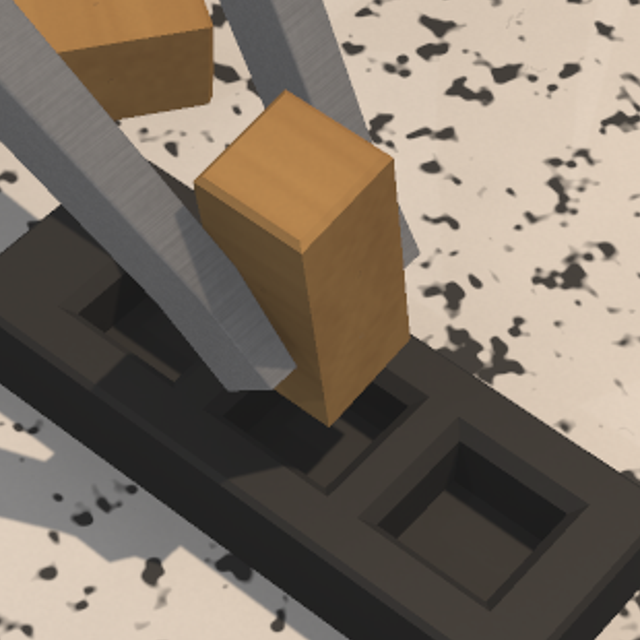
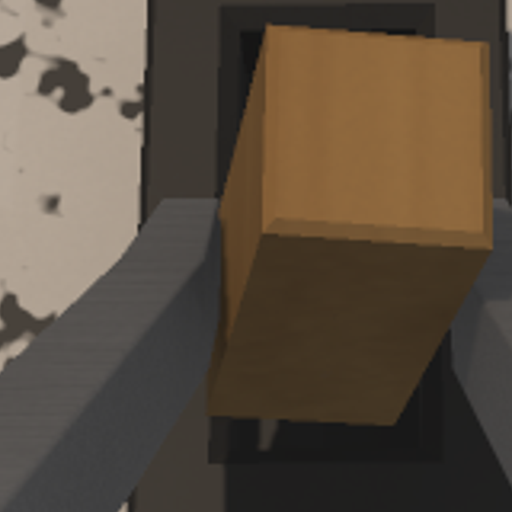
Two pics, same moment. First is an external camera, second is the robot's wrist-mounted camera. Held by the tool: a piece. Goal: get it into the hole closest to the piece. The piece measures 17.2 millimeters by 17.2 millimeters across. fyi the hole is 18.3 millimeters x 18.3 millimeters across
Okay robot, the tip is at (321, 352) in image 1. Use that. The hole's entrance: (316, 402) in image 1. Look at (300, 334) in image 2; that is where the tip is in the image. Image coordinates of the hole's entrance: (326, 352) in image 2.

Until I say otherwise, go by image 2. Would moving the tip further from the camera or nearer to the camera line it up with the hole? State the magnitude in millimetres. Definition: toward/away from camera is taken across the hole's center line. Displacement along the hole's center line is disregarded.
further, 1 mm
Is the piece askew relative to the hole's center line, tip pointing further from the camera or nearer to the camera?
further
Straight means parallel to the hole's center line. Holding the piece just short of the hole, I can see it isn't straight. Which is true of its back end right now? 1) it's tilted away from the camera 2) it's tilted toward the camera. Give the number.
2
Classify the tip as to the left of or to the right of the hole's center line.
left
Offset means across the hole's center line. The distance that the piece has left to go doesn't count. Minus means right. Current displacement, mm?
2 mm
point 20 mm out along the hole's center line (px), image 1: (322, 311)
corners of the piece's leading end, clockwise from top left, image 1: (314, 285), (401, 343), (328, 422), (241, 362)
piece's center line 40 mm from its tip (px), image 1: (295, 185)
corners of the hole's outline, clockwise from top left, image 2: (233, 265), (420, 263), (422, 442), (229, 443)
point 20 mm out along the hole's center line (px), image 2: (320, 271)
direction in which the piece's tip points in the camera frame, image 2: [-0.17, 0.39, 0.90]
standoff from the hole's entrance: 8 mm
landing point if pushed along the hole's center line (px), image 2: (303, 365)
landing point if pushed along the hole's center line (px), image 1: (319, 388)
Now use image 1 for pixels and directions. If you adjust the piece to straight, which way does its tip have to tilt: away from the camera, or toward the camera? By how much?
Toward the camera, 7 degrees
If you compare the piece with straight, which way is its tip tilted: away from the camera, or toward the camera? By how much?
Away from the camera, 7 degrees
